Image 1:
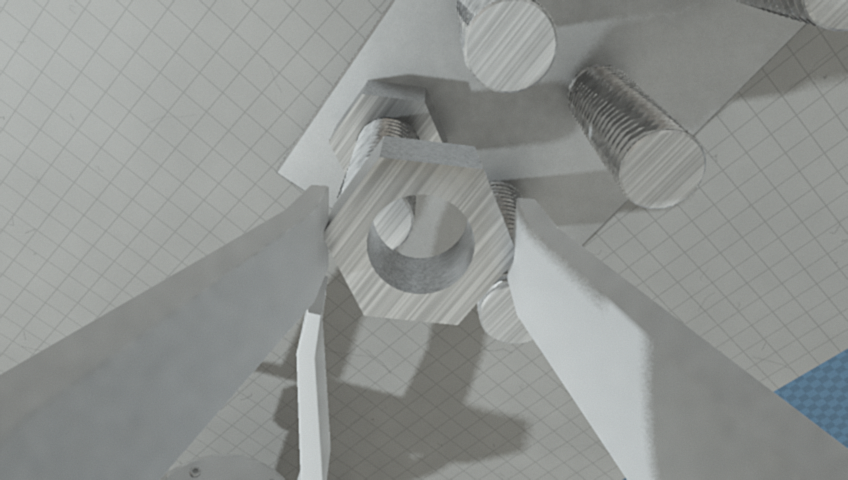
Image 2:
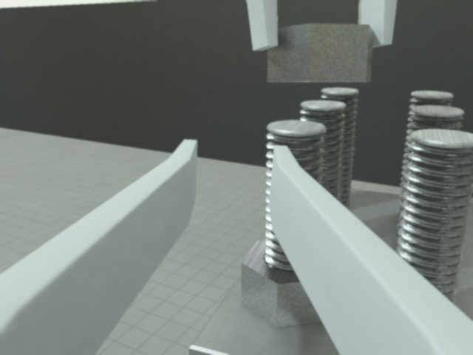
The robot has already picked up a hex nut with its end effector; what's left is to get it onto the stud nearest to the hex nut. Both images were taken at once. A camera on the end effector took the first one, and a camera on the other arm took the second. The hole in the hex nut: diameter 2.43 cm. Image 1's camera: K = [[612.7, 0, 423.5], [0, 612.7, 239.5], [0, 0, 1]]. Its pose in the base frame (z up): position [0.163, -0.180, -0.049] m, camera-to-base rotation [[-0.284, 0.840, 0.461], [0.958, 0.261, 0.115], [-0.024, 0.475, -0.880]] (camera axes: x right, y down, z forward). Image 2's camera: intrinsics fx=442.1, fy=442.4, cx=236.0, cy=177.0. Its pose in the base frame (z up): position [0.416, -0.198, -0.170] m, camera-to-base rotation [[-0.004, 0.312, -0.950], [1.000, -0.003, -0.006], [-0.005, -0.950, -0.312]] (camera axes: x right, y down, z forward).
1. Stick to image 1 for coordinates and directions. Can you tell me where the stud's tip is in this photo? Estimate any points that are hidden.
(373, 220)
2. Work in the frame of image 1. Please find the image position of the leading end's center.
(420, 214)
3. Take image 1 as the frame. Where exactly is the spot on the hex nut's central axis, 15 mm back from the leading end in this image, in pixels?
(420, 236)
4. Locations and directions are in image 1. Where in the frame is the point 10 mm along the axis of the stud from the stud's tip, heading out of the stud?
(369, 236)
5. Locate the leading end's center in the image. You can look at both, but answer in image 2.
(319, 82)
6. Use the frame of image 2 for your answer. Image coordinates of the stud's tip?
(296, 125)
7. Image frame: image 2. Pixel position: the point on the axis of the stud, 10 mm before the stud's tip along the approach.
(297, 100)
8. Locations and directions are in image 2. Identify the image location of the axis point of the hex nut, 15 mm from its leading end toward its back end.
(321, 44)
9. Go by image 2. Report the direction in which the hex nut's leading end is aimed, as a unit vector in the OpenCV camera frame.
[0.00, 0.98, 0.21]
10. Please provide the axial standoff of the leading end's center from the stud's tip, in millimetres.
15.4
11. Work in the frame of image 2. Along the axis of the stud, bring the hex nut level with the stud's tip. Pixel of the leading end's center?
(317, 119)
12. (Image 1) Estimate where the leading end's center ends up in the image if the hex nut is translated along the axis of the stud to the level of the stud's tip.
(422, 190)
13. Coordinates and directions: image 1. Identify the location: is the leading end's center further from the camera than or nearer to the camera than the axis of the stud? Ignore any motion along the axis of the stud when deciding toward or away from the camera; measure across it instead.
nearer
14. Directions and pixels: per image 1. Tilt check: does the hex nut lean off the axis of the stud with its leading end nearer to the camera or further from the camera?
further
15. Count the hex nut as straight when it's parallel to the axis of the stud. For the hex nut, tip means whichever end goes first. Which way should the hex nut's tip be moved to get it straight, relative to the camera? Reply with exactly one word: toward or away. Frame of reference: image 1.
toward
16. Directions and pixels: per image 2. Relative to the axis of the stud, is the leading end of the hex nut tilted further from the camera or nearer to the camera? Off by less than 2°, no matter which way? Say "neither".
nearer
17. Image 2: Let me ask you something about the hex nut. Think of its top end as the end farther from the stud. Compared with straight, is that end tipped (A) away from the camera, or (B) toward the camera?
A
